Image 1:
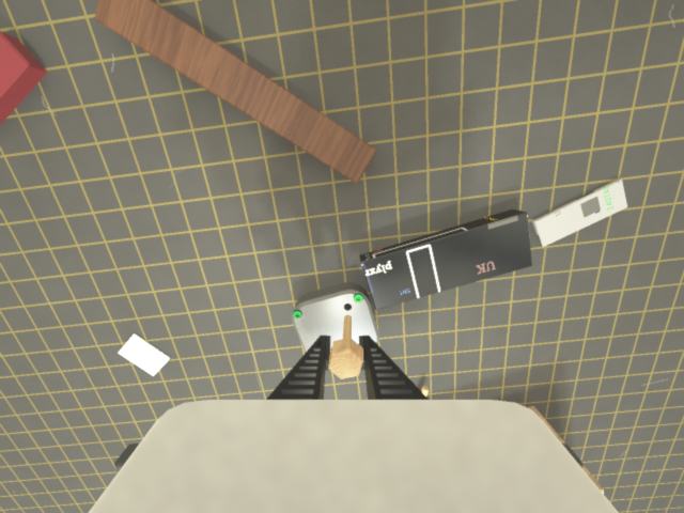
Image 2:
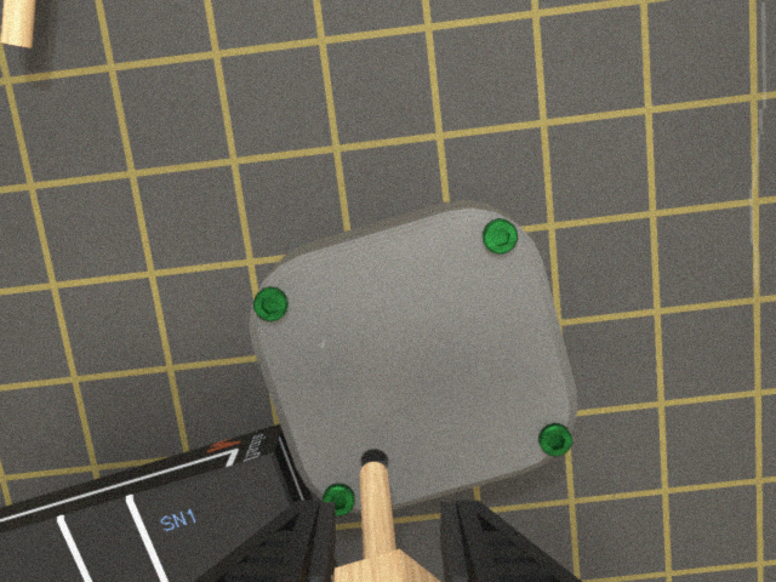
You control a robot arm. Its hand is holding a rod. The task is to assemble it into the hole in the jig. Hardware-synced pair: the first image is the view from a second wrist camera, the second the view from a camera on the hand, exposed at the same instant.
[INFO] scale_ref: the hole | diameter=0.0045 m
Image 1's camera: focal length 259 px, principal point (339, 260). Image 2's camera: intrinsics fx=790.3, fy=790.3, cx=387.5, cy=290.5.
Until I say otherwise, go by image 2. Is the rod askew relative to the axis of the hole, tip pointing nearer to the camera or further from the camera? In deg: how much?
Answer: nearer, 2°
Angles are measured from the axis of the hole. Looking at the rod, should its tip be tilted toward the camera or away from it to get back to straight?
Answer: away
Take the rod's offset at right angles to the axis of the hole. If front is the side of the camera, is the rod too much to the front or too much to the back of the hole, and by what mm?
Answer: Too much to the front, 2 mm.
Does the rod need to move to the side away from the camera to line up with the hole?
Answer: Yes
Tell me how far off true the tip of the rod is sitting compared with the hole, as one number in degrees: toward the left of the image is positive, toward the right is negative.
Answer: 3°
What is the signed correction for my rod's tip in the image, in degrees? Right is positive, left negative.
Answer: 3°
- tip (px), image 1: (348, 318)
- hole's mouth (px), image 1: (347, 307)
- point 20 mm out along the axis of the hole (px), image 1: (348, 326)
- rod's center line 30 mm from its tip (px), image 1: (346, 351)
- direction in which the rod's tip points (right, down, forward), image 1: [0.06, -0.27, 0.96]
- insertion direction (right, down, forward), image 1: [0.00, -0.32, 0.95]
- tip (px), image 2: (373, 474)
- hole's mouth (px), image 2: (374, 462)
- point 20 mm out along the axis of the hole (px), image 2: (371, 527)
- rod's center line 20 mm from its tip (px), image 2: (380, 553)
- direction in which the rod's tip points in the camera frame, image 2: [-0.06, -0.27, 0.96]
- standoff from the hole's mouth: 8 mm
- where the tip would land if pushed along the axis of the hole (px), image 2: (374, 450)
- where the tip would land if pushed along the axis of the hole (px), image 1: (347, 310)
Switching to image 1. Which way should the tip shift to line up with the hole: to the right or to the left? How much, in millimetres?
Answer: 0 mm
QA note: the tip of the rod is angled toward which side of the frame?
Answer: Right
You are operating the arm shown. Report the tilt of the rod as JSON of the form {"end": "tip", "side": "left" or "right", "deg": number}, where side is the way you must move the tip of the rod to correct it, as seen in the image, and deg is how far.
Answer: {"end": "tip", "side": "left", "deg": 3}
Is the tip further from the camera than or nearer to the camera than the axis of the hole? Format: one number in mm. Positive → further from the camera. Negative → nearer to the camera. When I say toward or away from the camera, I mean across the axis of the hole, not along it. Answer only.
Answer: 2
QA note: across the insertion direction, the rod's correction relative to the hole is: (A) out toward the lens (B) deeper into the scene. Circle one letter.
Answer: A
